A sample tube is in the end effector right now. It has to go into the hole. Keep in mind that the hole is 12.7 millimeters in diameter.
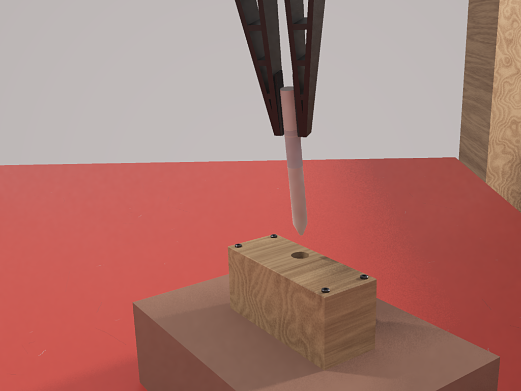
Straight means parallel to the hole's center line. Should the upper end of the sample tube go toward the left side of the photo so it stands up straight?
No

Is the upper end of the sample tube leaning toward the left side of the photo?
Yes

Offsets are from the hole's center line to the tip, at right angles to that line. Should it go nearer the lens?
No

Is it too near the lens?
Yes

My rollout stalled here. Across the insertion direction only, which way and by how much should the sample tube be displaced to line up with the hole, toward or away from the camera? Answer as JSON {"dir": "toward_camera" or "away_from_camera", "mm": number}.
{"dir": "away_from_camera", "mm": 2.9}

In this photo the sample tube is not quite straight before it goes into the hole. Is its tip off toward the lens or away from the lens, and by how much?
Away from the lens, 10°

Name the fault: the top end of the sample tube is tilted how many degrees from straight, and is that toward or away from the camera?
10 degrees toward the camera
